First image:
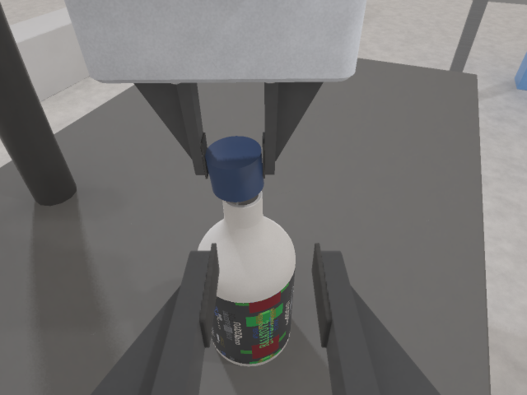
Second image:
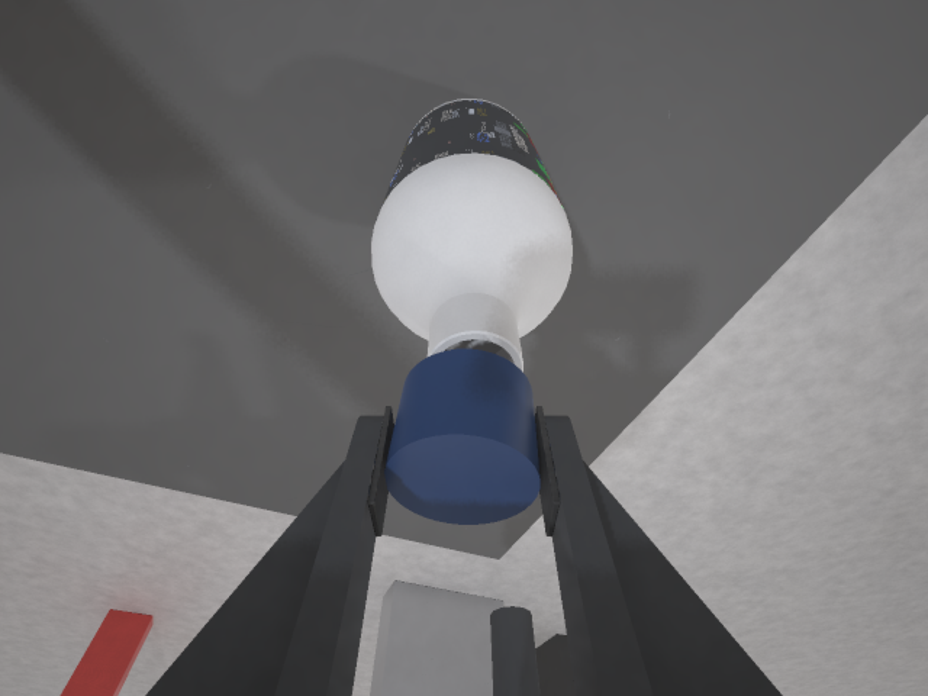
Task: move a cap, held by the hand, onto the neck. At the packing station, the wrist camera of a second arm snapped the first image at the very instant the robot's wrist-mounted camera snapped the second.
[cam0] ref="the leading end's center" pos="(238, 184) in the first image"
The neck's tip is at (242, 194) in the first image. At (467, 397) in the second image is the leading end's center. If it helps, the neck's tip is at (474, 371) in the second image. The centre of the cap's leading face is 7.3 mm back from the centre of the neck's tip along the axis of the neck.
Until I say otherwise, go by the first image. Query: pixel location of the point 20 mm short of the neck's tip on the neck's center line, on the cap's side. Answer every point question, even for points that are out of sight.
(240, 163)
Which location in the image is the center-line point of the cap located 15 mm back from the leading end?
(234, 161)
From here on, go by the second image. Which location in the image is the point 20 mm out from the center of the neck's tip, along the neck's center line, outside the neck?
(476, 441)
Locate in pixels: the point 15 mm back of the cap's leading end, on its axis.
(463, 456)
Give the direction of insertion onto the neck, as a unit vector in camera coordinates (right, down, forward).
[0.00, -0.62, 0.79]
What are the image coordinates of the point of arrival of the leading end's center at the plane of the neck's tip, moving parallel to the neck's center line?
(467, 374)
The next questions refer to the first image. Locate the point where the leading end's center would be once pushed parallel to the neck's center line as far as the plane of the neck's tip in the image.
(238, 195)
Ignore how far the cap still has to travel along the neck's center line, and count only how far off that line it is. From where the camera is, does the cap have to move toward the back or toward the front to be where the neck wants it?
back
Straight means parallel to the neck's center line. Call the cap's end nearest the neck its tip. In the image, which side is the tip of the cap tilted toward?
Right
